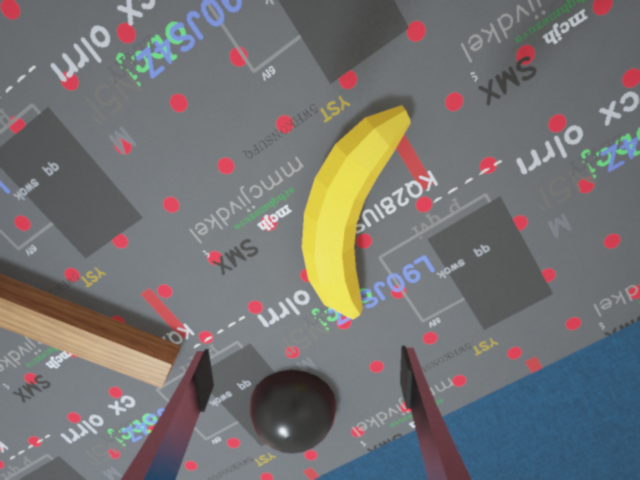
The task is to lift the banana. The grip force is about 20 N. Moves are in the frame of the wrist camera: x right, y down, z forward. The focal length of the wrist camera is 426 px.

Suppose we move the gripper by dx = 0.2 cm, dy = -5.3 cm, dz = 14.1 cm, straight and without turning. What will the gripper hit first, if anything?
The table
